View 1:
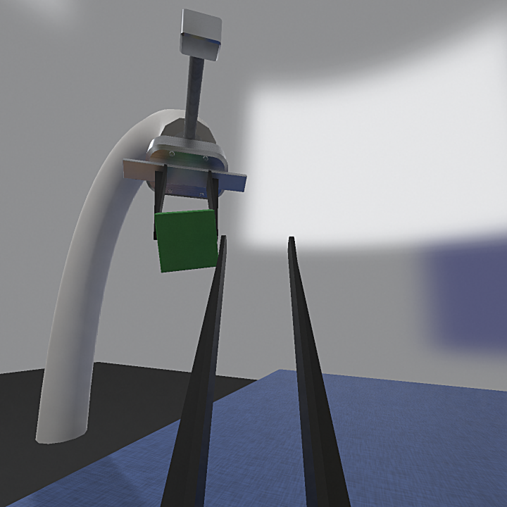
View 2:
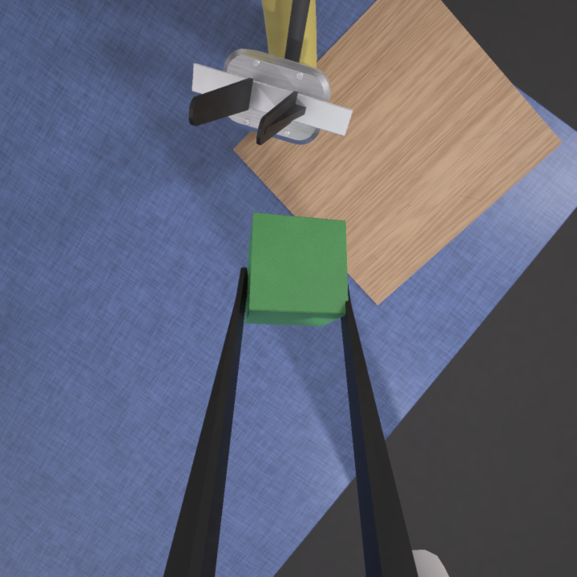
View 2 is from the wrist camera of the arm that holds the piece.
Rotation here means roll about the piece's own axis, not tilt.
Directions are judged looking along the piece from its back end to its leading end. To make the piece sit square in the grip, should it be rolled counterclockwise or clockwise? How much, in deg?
10° counterclockwise

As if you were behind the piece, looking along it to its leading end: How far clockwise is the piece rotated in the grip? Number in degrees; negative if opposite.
+10

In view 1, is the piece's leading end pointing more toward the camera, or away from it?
Toward
